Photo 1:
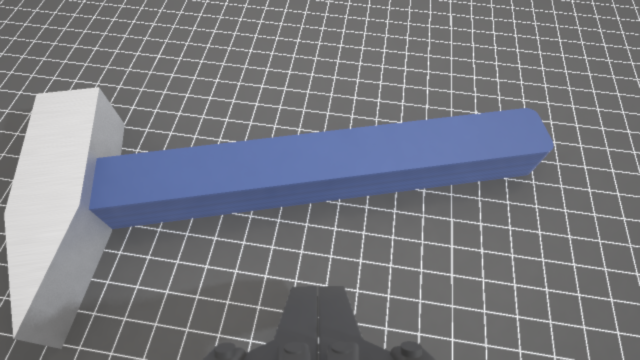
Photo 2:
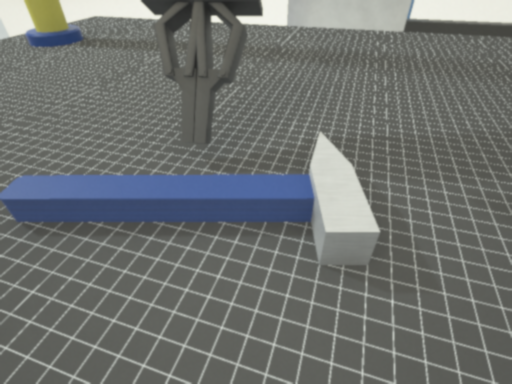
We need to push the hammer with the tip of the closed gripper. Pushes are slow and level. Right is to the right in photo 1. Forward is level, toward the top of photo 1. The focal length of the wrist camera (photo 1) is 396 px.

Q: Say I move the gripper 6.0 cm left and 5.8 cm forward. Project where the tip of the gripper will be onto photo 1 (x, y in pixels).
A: (174, 163)

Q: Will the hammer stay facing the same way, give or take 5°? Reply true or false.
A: false

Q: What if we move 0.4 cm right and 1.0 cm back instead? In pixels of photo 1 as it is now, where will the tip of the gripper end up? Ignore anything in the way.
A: (329, 336)
